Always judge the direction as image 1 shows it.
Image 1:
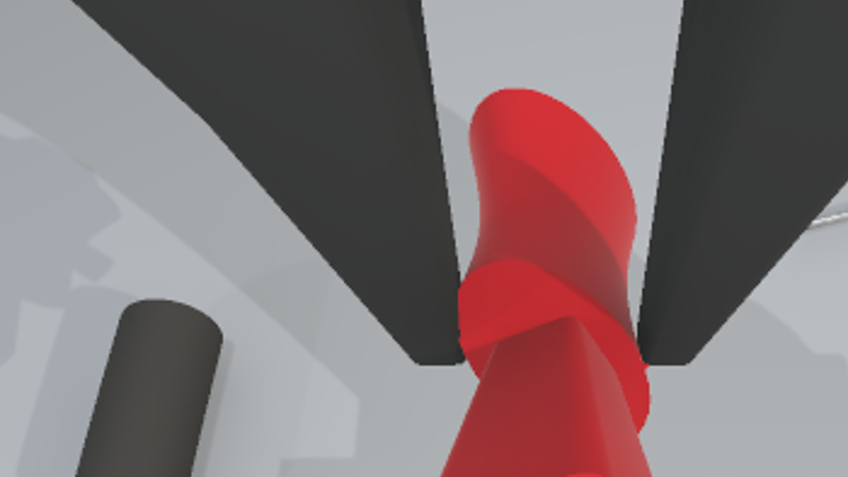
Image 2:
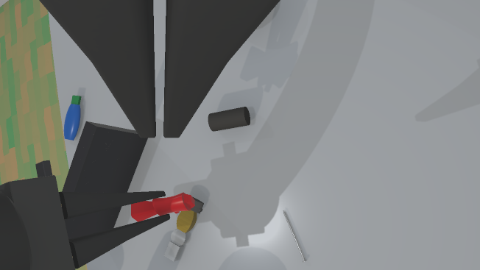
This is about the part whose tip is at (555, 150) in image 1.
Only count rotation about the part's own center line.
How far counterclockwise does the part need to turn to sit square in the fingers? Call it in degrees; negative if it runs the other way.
-28
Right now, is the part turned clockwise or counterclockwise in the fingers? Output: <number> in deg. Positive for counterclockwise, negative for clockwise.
+28
